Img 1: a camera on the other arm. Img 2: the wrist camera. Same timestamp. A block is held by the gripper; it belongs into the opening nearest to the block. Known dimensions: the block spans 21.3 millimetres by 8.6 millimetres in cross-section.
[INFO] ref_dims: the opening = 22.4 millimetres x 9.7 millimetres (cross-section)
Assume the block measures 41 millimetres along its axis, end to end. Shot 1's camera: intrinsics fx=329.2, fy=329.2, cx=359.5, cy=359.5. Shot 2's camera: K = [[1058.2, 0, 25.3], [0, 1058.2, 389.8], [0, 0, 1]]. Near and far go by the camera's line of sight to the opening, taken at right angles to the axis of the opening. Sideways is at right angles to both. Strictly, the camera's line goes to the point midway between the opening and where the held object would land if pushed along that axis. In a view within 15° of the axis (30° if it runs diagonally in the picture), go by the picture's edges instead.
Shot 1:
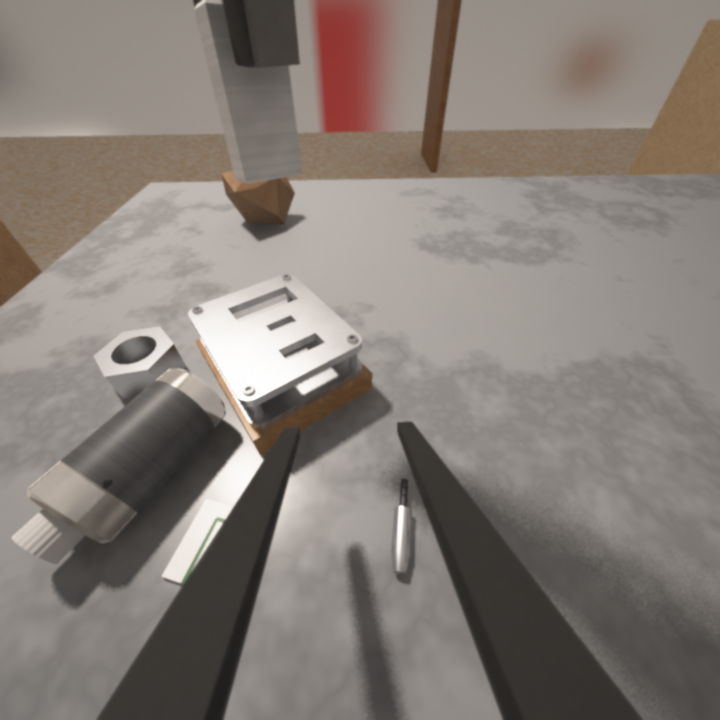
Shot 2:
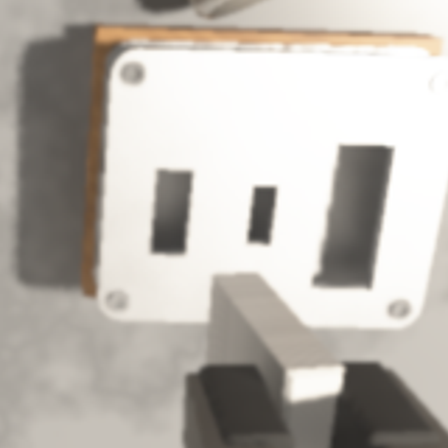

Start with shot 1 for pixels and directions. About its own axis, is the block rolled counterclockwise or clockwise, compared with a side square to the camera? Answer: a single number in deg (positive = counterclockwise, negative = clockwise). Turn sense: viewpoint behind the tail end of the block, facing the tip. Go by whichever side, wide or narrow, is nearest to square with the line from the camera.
25
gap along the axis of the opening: 79.6 mm
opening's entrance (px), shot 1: (301,346)
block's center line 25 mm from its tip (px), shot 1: (252,83)
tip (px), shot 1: (270,177)
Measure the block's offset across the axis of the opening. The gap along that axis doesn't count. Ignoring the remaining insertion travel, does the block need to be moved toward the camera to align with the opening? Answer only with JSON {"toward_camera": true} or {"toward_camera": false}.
{"toward_camera": true}
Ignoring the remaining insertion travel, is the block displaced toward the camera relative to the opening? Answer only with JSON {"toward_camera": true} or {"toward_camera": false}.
{"toward_camera": false}
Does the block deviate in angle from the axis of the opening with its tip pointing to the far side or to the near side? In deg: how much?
near side, 8 deg
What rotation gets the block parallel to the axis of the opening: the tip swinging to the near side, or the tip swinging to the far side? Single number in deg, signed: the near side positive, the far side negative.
-8
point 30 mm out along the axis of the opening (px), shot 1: (292,298)
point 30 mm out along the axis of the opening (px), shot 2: (187,246)
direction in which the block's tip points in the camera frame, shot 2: [-0.12, -0.46, 0.88]
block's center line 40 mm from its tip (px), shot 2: (306,430)
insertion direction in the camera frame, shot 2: [0.00, -0.41, 0.91]
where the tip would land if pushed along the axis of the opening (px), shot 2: (175,214)
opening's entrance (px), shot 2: (171,212)
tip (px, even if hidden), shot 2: (229,324)
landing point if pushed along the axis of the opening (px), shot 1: (301,344)
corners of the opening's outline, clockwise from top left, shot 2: (155,168), (194,169), (186,256), (149,255)
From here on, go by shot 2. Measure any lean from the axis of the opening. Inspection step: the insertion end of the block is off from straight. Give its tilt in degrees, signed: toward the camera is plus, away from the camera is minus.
7°
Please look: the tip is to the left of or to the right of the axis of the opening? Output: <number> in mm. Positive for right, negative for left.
0.8
